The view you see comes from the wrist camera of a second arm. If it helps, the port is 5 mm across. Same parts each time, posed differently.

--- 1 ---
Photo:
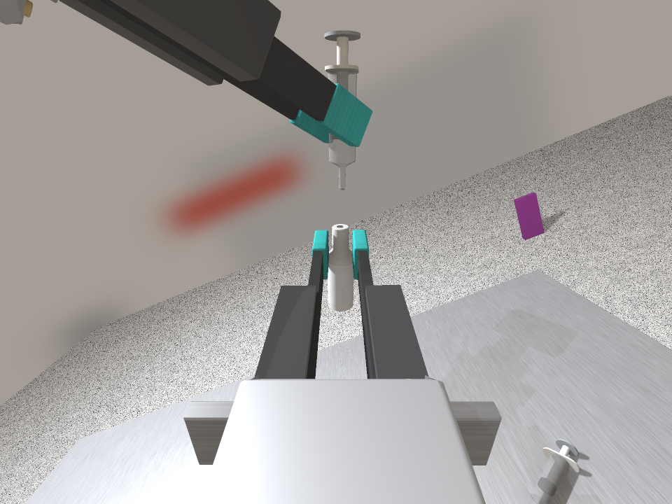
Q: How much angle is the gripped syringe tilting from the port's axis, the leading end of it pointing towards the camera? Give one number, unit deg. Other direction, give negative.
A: +1
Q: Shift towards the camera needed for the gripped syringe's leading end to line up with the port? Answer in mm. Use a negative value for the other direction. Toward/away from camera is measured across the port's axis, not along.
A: +0.8
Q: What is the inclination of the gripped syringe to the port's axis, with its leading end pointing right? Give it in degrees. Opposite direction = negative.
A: 0
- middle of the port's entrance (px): (340, 226)
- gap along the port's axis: 23.4 mm

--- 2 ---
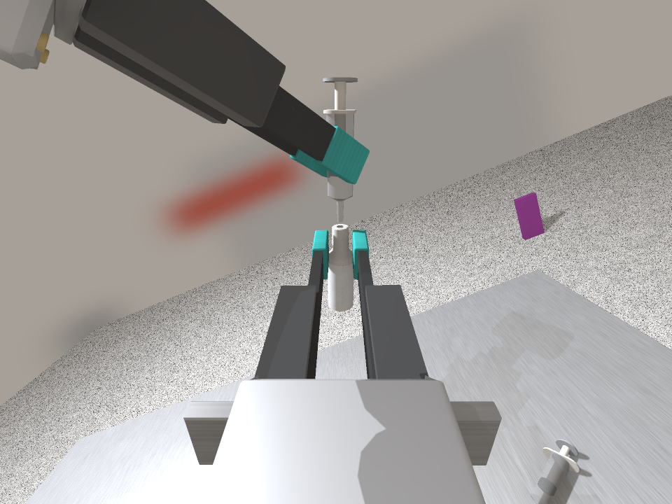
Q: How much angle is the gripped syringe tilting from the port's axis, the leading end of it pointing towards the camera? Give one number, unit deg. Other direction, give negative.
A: 0
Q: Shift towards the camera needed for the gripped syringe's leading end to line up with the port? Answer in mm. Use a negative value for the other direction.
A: -0.2
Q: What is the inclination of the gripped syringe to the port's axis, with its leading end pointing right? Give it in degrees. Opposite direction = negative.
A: 0
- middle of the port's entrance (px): (340, 226)
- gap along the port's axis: 3.6 mm

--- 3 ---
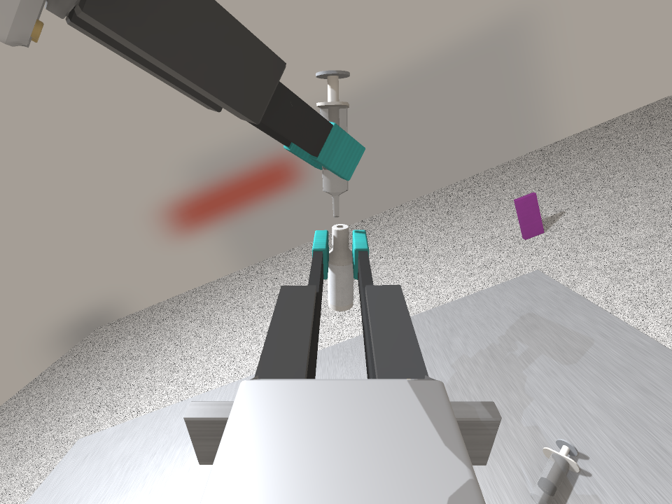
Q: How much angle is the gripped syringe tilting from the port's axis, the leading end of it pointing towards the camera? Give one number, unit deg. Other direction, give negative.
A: +4
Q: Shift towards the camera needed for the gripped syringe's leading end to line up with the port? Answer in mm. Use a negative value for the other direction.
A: -0.6
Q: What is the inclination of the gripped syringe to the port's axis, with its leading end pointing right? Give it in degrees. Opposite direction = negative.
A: +1
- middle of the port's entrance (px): (340, 226)
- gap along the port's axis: 6.7 mm

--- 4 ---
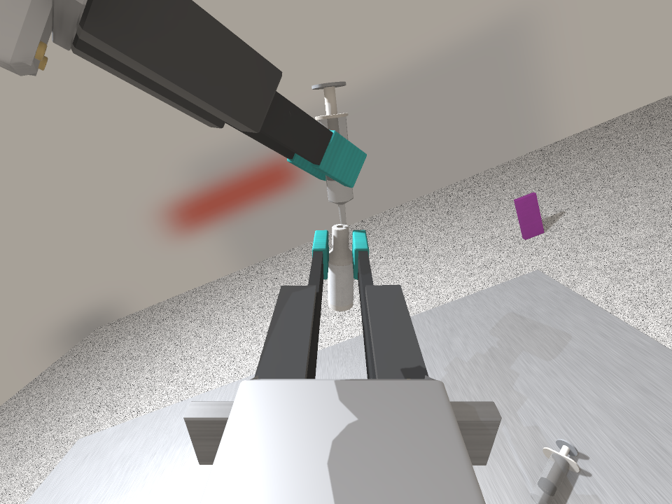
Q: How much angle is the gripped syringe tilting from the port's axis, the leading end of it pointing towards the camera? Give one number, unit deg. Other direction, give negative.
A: +1
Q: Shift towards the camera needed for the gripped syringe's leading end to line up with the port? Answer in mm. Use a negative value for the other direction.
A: -0.6
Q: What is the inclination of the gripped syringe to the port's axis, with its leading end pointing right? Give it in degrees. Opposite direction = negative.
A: +6
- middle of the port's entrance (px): (340, 226)
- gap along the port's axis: 1.5 mm

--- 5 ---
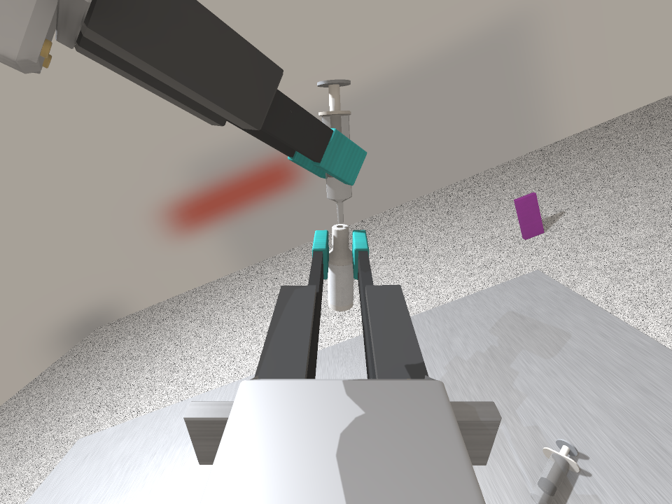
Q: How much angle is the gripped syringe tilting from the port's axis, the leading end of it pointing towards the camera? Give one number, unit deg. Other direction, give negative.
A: +4
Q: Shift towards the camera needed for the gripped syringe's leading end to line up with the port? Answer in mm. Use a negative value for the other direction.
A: -0.2
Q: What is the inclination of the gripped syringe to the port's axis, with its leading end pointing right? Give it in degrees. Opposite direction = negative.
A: +3
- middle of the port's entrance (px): (340, 226)
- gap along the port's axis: 2.5 mm

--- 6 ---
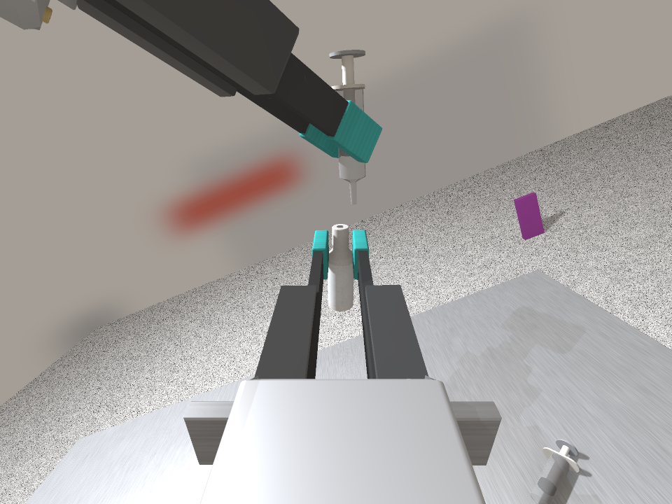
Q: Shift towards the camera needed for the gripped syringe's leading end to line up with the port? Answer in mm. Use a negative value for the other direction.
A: -1.3
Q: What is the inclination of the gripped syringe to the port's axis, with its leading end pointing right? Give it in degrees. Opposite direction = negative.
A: +3
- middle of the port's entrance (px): (340, 226)
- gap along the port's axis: 15.1 mm

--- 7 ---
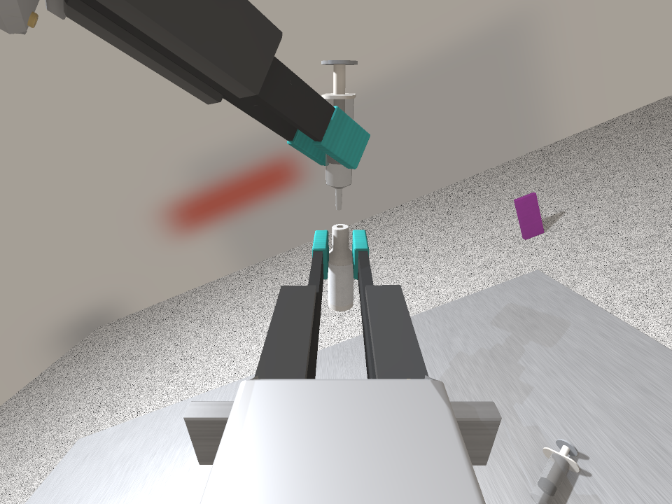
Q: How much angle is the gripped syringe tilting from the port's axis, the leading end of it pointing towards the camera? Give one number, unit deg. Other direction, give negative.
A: -4
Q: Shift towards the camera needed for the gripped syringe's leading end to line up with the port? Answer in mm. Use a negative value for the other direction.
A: +0.3
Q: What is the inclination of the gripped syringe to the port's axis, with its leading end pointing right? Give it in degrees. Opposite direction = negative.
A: -1
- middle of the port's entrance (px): (340, 226)
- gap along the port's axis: 11.2 mm

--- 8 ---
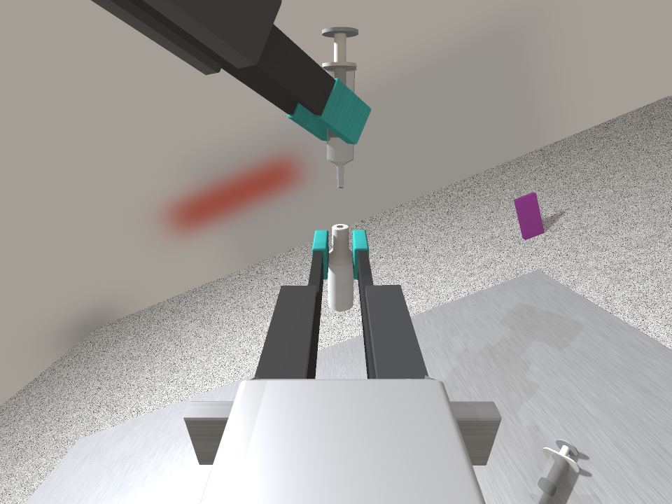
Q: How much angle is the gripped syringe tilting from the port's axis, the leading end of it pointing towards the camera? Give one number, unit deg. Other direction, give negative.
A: 0
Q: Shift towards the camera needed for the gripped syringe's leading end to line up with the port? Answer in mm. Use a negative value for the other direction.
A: 0.0
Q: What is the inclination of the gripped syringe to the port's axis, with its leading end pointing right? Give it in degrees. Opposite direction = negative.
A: 0
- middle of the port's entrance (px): (340, 226)
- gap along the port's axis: 24.6 mm
